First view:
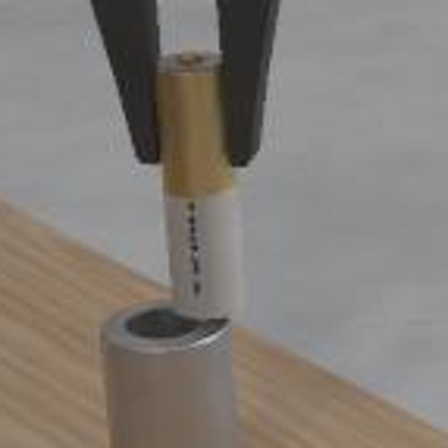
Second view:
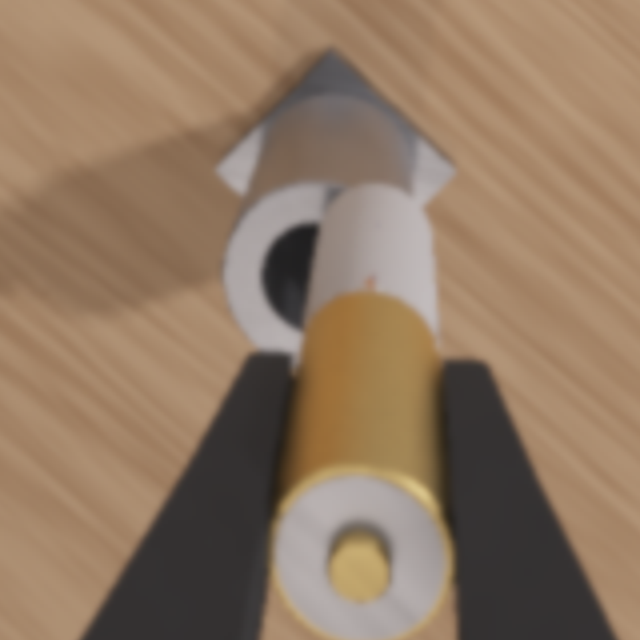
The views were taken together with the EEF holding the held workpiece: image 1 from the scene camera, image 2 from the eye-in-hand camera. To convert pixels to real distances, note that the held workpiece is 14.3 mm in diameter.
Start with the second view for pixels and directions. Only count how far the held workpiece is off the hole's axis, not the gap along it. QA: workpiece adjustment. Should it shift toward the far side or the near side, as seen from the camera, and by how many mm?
Far side, 7.0 mm
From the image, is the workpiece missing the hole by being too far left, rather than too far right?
No
